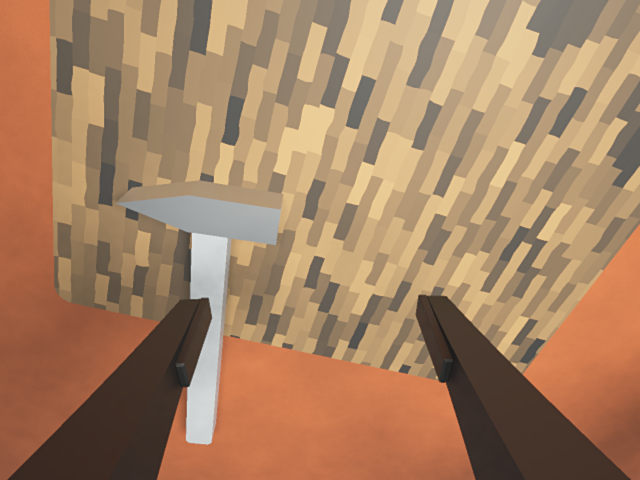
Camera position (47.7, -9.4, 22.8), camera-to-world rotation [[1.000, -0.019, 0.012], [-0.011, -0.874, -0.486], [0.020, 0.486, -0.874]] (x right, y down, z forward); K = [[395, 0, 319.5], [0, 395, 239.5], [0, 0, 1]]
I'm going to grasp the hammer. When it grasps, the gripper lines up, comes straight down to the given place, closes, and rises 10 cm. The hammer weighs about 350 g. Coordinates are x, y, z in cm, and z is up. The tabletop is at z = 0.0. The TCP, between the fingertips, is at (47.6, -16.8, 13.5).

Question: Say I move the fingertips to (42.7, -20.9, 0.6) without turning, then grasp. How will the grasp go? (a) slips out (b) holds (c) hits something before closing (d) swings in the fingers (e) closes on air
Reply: b

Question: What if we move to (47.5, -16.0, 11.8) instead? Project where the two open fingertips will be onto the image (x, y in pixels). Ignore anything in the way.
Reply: (215, 255) and (402, 253)

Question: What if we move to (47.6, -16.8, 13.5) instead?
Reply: (208, 307) and (414, 304)

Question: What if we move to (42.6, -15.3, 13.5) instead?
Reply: (18, 269) and (239, 266)

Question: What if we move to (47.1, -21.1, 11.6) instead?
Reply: (222, 363) and (378, 361)

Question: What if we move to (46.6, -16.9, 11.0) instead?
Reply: (198, 267) and (371, 264)

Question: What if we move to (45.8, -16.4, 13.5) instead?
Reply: (145, 298) and (354, 296)

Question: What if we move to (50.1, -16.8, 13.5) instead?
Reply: (295, 305) and (499, 302)

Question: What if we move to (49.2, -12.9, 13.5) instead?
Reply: (251, 181) and (495, 179)
